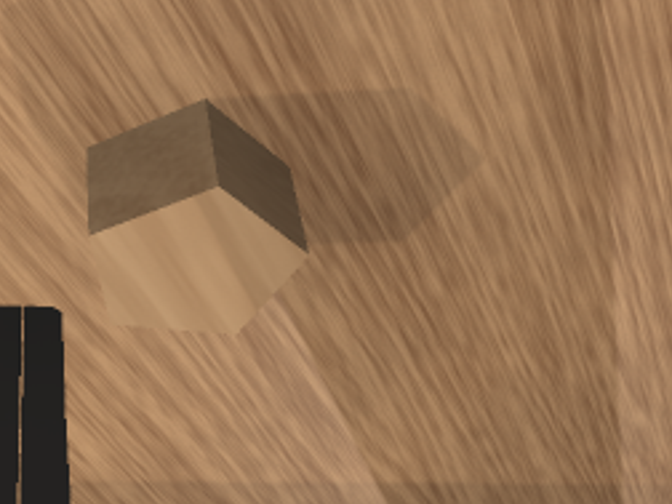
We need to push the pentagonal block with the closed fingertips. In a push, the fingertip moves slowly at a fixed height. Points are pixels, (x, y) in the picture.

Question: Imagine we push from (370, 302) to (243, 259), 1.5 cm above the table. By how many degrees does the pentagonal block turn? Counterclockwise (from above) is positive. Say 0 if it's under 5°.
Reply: 0
